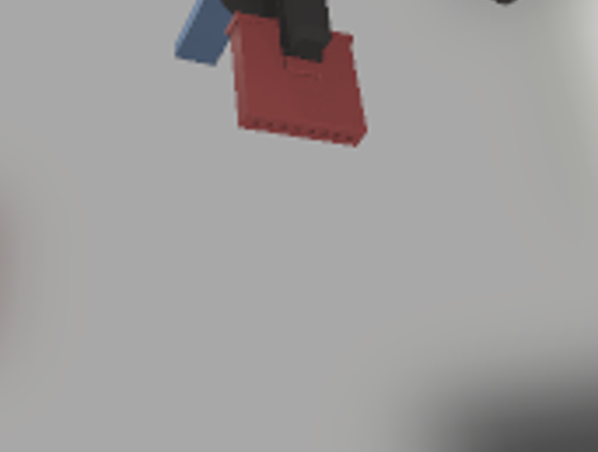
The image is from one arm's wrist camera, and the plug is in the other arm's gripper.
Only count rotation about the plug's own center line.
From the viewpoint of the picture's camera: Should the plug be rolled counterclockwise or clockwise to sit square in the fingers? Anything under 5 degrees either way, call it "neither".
neither
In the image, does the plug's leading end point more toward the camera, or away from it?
toward
